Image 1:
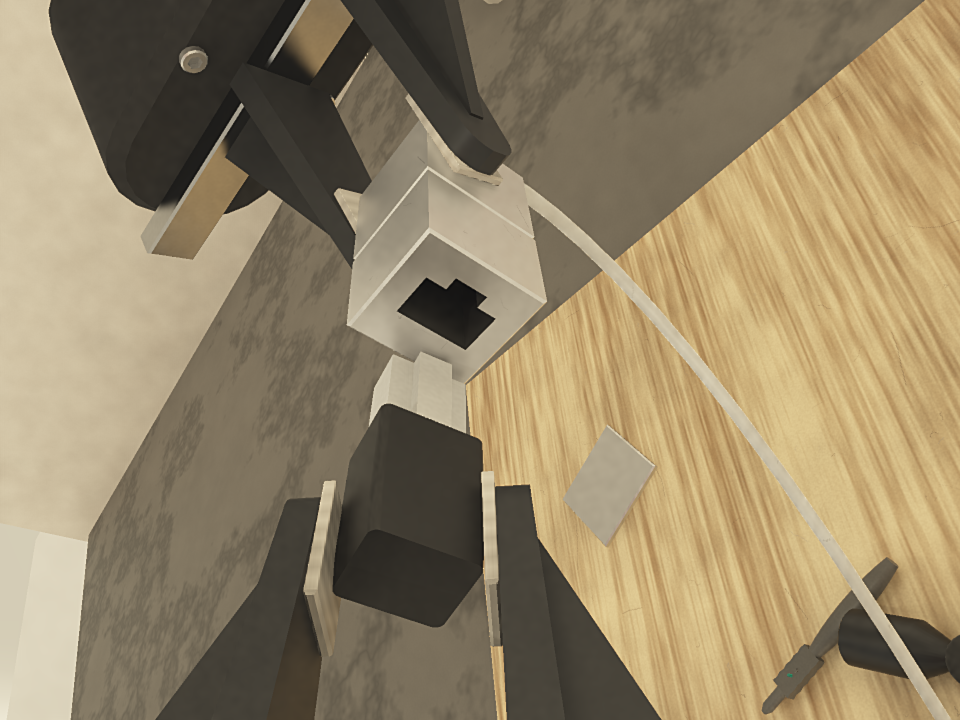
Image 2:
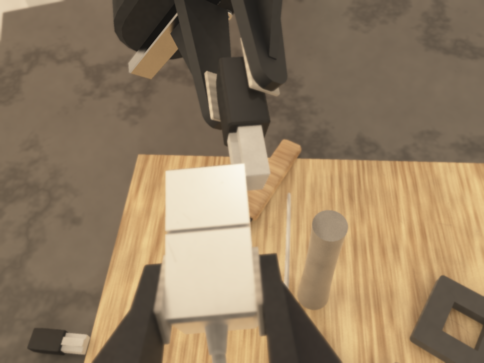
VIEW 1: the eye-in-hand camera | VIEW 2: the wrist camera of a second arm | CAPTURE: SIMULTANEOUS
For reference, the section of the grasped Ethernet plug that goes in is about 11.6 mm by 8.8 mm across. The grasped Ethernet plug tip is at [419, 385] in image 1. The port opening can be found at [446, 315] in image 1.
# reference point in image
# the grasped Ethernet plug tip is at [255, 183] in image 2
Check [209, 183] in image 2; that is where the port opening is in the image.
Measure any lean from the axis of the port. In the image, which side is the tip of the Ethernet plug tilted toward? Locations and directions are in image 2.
Right

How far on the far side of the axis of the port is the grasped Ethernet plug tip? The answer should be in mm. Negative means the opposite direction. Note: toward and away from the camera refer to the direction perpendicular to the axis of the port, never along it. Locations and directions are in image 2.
3.5

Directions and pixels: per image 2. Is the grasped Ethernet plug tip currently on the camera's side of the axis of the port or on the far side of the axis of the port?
far side
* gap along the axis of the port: 0.8 mm
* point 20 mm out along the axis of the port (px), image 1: [451, 415]
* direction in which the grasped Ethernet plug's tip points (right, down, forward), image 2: [0.15, 0.92, -0.35]
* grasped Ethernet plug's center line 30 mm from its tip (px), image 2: [239, 90]
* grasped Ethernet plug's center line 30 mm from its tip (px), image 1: [410, 533]
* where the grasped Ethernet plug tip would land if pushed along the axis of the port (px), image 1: [419, 381]
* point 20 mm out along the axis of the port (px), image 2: [207, 121]
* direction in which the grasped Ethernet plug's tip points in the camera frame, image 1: [-0.02, -0.55, 0.83]
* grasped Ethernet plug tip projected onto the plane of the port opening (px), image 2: [255, 185]

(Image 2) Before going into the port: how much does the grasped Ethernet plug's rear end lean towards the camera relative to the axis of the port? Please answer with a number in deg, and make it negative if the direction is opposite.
6

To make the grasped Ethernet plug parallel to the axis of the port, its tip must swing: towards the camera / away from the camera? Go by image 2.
towards

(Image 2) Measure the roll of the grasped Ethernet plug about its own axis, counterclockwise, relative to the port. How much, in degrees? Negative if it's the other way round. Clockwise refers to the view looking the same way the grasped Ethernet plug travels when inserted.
10

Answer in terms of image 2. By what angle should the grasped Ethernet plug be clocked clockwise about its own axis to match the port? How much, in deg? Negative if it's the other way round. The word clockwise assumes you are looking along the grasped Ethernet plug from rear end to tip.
10
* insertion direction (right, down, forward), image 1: [-0.06, -0.65, 0.76]

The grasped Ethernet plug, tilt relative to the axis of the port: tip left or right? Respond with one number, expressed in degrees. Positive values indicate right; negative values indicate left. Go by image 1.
2

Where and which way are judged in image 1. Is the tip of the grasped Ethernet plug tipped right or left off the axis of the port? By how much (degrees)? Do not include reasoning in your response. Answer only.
right, 2°
